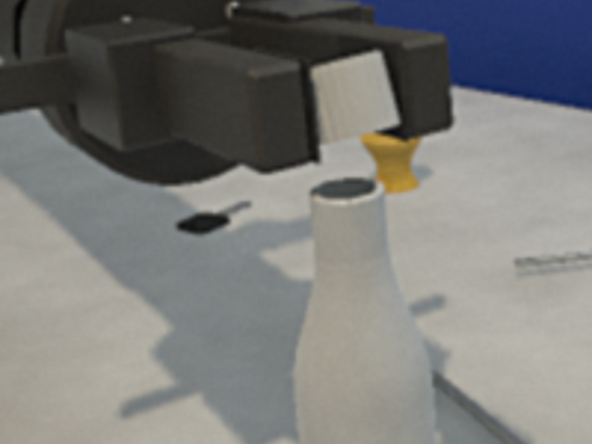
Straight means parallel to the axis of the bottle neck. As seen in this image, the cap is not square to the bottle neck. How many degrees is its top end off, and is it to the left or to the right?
10.3 degrees, to the left

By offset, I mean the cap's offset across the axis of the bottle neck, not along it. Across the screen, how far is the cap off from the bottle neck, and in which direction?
2 mm to the right

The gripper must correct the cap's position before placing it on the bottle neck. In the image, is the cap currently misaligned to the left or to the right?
To the right

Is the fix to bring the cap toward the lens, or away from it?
Toward the lens, 7 mm.

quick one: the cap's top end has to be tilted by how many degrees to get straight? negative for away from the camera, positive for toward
+12.9°

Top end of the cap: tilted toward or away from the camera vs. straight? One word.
away
